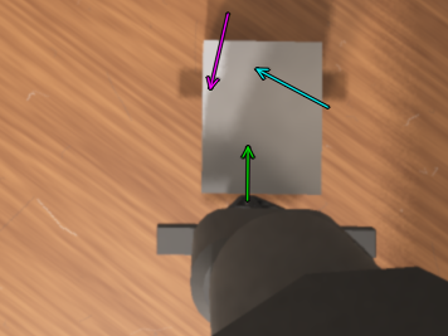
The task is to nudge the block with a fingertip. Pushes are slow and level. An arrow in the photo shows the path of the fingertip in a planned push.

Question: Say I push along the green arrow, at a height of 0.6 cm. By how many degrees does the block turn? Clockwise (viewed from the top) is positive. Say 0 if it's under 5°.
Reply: 0
